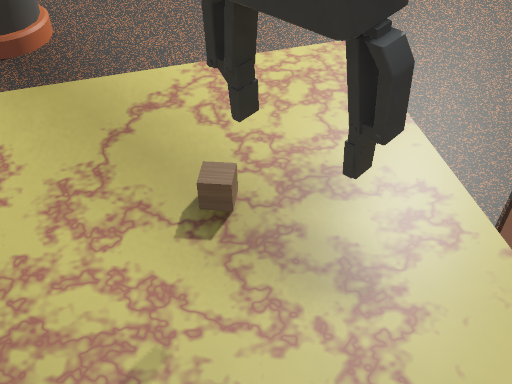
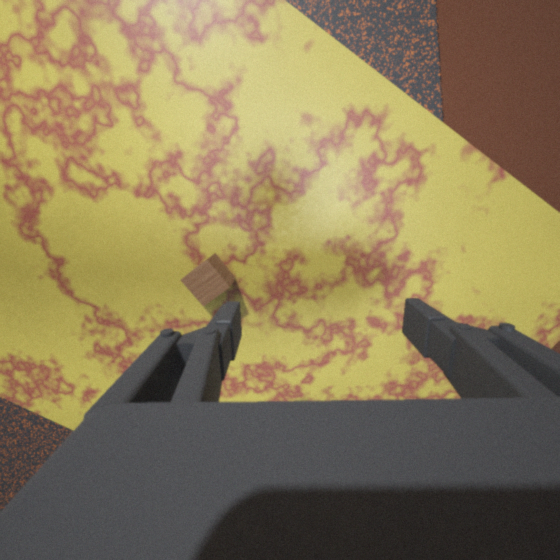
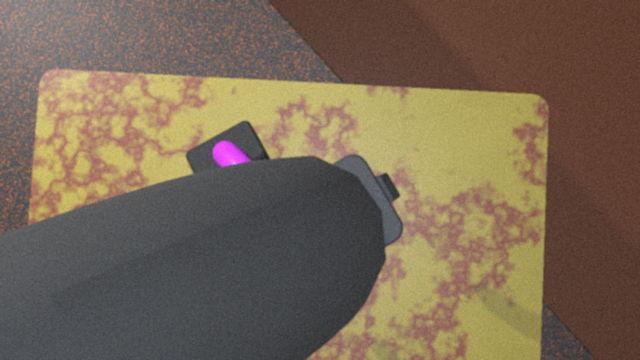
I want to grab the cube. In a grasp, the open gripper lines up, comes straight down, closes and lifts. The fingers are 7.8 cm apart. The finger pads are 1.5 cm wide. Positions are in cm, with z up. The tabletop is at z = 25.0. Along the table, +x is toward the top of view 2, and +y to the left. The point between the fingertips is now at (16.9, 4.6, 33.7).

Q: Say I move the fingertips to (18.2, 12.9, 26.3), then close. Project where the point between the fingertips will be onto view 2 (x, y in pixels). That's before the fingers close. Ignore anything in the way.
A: (195, 258)

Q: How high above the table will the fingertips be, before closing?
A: 1.3 cm

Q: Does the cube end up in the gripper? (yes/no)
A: no
